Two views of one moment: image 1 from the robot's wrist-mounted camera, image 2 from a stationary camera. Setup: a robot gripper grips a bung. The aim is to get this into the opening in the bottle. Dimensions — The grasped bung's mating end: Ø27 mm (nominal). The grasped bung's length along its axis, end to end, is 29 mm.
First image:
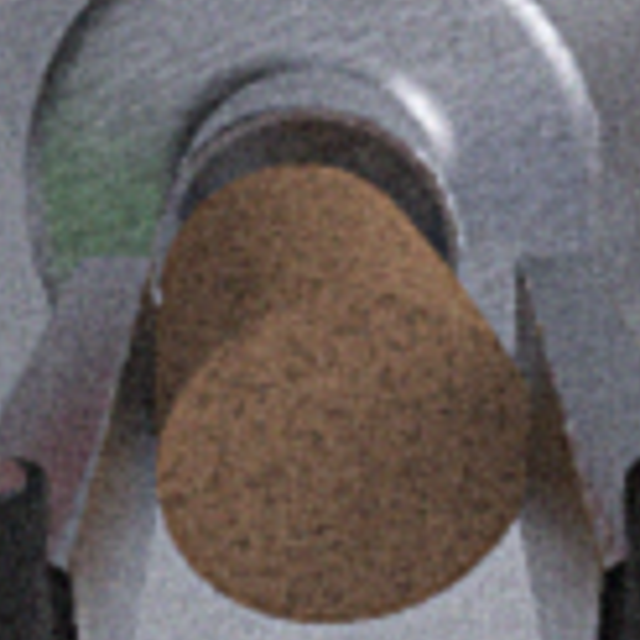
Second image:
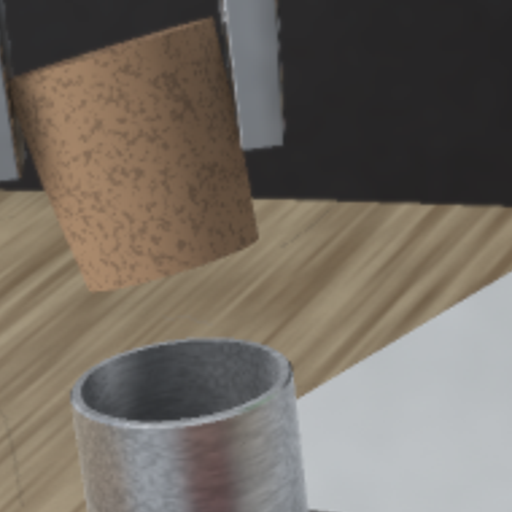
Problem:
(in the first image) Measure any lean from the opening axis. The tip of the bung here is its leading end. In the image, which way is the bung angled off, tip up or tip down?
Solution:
Tip up
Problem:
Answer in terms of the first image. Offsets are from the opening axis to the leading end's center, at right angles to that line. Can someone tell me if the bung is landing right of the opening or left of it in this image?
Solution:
It's landing left of it.
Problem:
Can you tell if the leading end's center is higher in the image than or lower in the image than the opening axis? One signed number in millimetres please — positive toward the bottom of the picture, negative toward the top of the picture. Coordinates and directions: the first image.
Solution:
-1.1
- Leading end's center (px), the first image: (292, 290)
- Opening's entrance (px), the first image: (307, 259)
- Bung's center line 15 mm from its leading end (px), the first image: (319, 372)
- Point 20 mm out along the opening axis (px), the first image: (304, 310)
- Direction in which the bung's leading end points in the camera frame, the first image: [-0.17, -0.45, 0.87]
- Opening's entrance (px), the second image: (180, 379)
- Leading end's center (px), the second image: (173, 263)
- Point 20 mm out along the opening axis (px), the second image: (162, 242)
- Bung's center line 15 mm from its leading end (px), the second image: (140, 155)
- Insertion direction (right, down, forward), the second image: [0.11, 0.90, 0.43]
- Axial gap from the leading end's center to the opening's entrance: 17.1 mm
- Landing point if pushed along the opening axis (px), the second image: (189, 381)
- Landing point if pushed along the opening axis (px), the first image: (296, 248)
